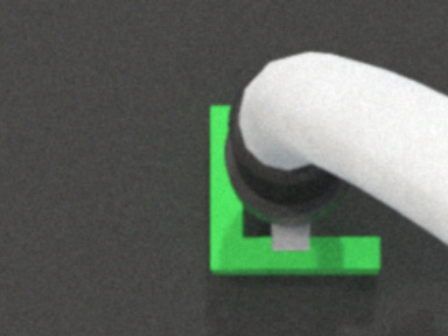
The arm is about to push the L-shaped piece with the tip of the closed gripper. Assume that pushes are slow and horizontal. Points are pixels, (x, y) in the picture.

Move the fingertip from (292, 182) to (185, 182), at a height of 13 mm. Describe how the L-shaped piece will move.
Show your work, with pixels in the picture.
In the picture, it goes mostly left.
The center of mass is at (265, 221).
The push's line passes above the center of mass.
Pushing left, above the center of mass, turns it counterclockwise.
Answer: It slides, and turns counterclockwise by about 20° (seen from above).
